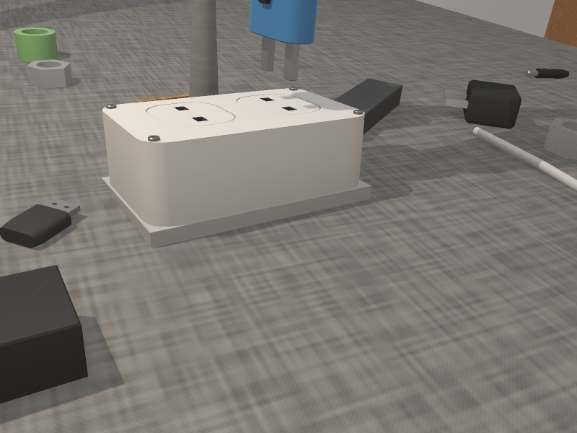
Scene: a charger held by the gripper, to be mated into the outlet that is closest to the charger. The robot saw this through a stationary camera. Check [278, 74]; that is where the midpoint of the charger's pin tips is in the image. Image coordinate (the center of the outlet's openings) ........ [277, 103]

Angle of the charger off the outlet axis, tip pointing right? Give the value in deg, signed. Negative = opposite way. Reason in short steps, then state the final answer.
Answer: Tip at [278, 74]
30 mm back along its center line: [282, 11]
If it were straight, that would be at [279, 10]
The difference has a component of 2.8 px right
At about 2.11 px/mm, that's 2.8 / 2.11 = 1.3 mm
Its tail end leans asin(1.3 / 30) = 2° that way, so its tip points left
=> -2
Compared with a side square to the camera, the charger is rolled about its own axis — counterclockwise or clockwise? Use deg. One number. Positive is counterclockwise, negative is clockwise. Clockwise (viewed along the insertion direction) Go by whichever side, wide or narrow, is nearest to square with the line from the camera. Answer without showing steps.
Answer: 33
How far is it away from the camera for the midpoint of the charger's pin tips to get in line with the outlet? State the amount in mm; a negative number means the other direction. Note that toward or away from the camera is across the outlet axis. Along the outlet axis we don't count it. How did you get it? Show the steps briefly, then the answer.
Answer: Tip at [278, 74], outlet at [277, 103]
Gap along the axis ≈ 14.5 mm
Pushed straight in, it lands at [277, 103]
Its miss has a component of 0.0 px closer to the camera
Scale that way ≈ 0.45 px/mm
Offset = 0.0 / 0.45 = 0.0 mm
=> 0.0
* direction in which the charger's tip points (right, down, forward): [-0.08, 0.90, 0.43]
